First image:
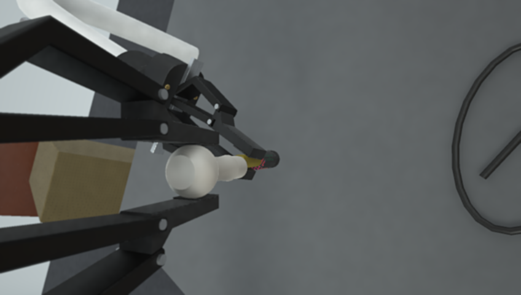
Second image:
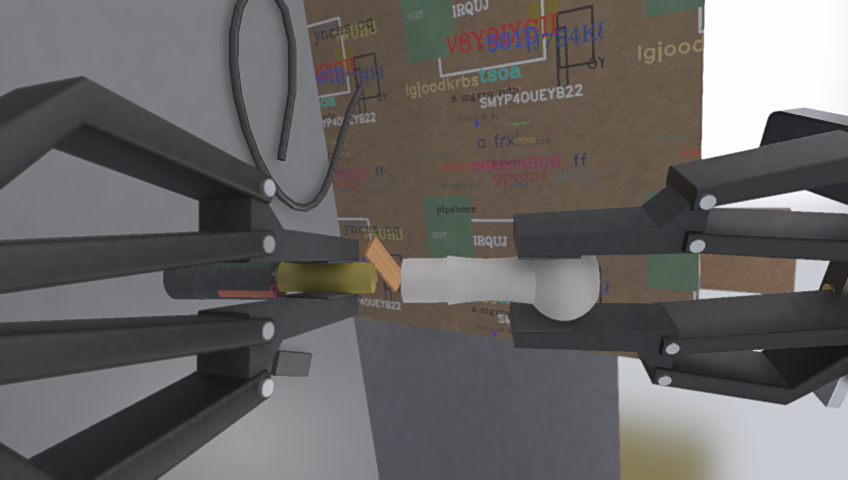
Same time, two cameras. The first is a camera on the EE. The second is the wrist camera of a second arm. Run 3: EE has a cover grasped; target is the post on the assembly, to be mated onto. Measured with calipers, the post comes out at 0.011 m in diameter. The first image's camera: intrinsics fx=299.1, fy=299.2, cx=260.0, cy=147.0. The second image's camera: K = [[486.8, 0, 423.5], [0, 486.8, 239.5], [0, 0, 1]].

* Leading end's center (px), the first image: (237, 167)
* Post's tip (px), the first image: (238, 161)
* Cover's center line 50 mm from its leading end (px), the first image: (200, 170)
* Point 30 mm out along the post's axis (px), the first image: (219, 163)
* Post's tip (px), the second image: (373, 277)
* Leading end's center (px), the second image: (403, 280)
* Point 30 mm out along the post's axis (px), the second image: (456, 278)
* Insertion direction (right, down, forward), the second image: [-1.00, 0.00, 0.08]
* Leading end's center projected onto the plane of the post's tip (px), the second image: (376, 280)
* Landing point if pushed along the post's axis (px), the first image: (243, 166)
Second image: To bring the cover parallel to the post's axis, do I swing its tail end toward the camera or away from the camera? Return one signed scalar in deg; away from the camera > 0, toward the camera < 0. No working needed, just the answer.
-0.5
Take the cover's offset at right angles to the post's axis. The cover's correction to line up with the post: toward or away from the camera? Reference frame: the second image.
Toward
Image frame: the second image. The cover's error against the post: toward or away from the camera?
Away
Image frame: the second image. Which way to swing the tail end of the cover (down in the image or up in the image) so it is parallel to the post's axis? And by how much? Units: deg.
Down, 1.2°
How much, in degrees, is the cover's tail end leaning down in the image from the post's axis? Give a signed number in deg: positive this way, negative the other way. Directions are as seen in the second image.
-1.2
